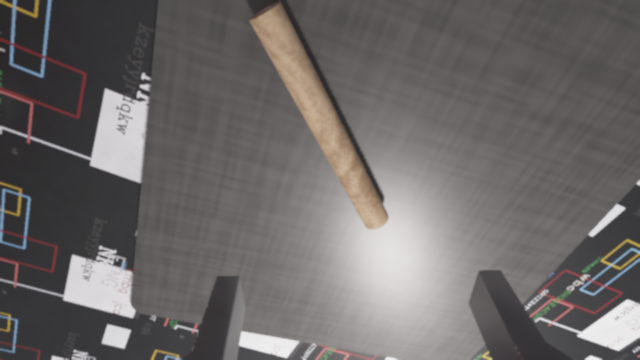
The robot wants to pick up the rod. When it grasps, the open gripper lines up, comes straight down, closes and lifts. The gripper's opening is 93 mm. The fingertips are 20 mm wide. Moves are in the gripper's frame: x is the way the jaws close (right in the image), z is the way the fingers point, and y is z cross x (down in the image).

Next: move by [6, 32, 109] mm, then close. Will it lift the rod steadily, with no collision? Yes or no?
Yes

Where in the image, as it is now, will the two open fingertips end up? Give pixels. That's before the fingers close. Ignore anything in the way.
[279, 196] and [415, 194]

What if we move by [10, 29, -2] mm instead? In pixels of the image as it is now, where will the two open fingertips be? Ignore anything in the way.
[273, 340] and [484, 335]

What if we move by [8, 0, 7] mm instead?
[265, 279] and [487, 274]

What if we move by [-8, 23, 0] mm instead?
[230, 329] and [443, 323]

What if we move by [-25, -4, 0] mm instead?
[176, 287] and [412, 282]
